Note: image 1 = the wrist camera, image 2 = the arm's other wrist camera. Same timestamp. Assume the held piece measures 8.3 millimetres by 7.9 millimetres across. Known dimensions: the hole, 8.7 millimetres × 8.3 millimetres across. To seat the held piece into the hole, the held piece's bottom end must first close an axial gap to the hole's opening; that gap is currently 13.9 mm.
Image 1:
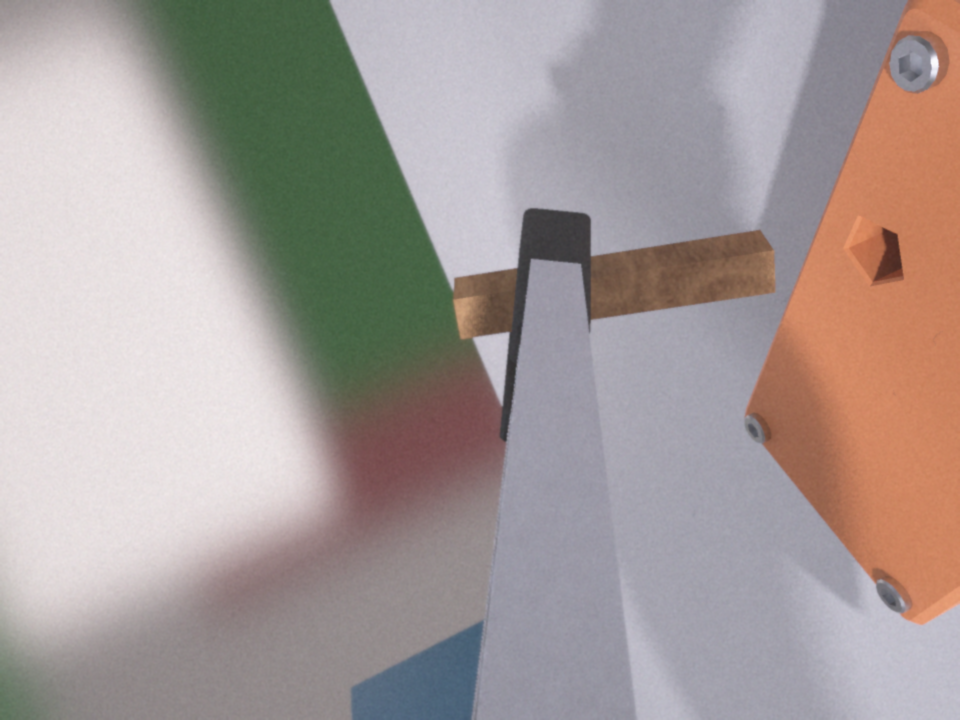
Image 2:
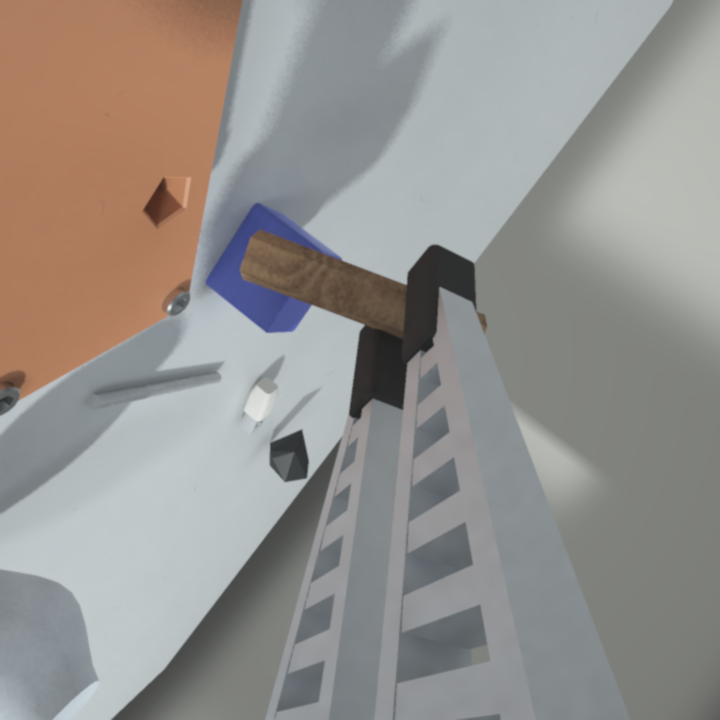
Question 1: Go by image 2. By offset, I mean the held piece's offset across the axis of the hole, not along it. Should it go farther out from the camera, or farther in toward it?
Farther in toward the camera, 4 mm.
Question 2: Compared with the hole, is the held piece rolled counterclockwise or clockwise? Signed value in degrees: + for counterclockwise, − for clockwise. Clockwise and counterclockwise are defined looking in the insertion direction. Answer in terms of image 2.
0
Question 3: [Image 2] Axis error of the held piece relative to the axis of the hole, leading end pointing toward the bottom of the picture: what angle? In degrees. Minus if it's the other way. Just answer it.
17
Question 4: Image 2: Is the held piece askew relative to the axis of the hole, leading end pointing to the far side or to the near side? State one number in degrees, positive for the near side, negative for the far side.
13
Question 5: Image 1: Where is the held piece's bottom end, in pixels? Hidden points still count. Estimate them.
(765, 265)
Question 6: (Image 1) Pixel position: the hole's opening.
(873, 253)
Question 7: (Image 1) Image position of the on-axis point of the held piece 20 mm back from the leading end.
(601, 289)
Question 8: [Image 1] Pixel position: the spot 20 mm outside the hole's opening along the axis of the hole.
(739, 315)
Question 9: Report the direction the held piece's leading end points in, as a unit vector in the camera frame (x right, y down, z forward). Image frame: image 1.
[0.98, -0.14, -0.10]
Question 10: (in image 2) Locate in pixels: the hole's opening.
(168, 201)
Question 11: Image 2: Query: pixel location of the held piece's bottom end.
(249, 254)
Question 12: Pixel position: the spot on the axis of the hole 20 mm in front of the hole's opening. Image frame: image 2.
(266, 276)
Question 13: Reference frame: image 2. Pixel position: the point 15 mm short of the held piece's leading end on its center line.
(339, 288)
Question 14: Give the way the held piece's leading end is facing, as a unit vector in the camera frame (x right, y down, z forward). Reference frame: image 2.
[-0.94, -0.35, -0.05]
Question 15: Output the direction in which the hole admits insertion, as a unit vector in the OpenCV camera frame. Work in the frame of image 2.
[-0.78, -0.61, 0.17]
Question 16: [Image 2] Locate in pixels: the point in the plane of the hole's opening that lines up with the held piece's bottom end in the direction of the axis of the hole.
(185, 204)
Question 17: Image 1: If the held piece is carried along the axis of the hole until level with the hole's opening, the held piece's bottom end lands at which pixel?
(857, 223)
